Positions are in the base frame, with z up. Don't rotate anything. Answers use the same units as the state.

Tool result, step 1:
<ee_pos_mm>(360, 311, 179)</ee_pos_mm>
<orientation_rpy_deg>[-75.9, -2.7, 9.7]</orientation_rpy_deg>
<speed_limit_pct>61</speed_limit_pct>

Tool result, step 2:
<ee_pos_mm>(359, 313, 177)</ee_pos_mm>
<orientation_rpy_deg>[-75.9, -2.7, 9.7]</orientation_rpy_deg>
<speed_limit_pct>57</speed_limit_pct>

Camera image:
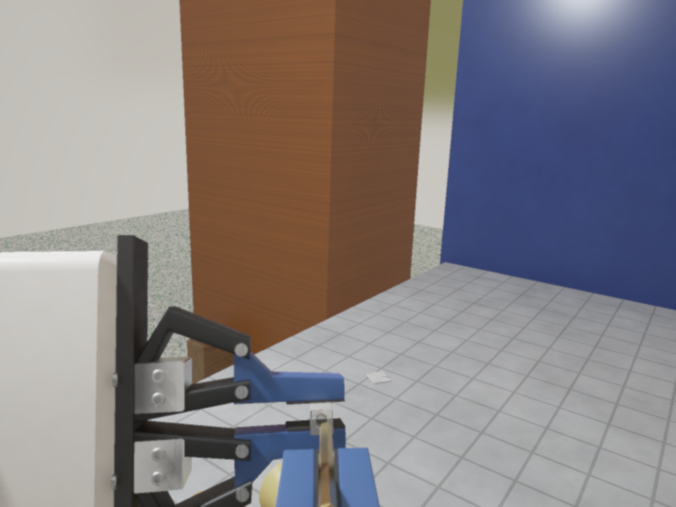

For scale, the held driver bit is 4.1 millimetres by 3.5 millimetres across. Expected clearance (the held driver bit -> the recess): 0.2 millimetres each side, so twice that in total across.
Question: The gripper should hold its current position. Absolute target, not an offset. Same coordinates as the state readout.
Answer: (359, 313, 177)

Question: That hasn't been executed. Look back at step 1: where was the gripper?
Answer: (360, 311, 179)
